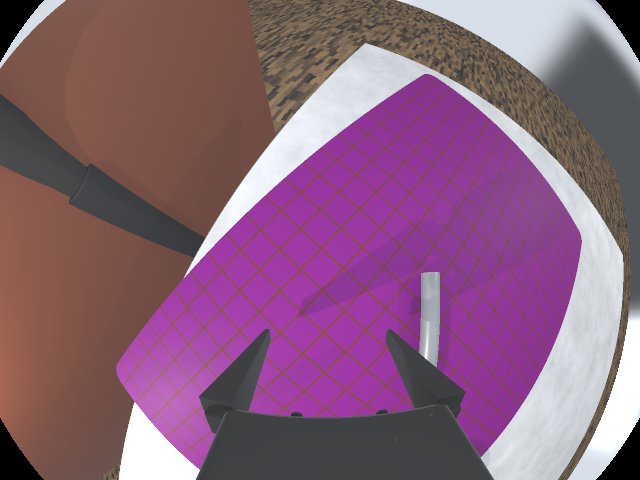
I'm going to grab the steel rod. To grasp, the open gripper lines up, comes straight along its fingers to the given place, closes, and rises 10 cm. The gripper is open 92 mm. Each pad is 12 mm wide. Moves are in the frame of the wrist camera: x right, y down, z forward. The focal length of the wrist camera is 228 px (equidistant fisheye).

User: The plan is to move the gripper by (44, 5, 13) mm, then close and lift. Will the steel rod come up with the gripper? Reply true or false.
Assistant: false

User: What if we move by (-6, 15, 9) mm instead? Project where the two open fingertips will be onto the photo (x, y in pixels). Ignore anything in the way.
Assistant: (267, 346) and (375, 347)

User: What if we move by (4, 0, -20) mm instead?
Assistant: (269, 346) and (398, 345)

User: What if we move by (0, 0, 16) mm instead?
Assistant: (274, 327) and (381, 328)

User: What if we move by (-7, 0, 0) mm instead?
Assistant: (262, 334) and (378, 335)

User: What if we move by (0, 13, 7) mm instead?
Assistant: (272, 345) and (382, 346)

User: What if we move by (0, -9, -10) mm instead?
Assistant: (266, 329) and (390, 330)
